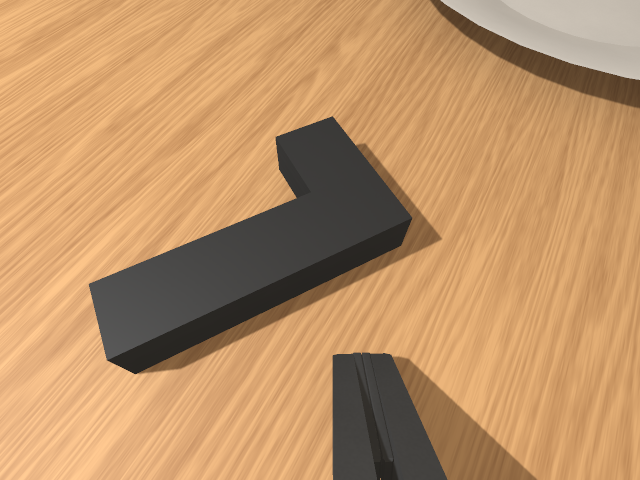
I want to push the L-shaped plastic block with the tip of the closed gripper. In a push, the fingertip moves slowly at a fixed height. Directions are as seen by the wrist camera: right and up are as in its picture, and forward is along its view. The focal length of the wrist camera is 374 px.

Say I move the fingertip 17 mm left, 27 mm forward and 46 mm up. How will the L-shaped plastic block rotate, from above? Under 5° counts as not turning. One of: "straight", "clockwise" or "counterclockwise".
counterclockwise

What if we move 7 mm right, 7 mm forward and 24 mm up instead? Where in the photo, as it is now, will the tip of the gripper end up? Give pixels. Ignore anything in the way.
[378, 282]

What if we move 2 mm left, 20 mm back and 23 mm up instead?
[362, 298]

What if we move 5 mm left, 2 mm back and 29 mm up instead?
[344, 267]
